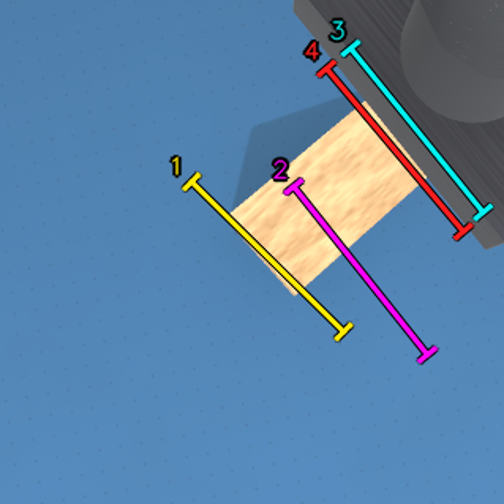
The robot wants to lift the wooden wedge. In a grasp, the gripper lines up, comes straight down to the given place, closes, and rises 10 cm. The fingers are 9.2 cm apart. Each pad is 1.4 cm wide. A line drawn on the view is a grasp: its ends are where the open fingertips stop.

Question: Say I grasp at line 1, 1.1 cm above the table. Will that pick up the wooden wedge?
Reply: Yes.
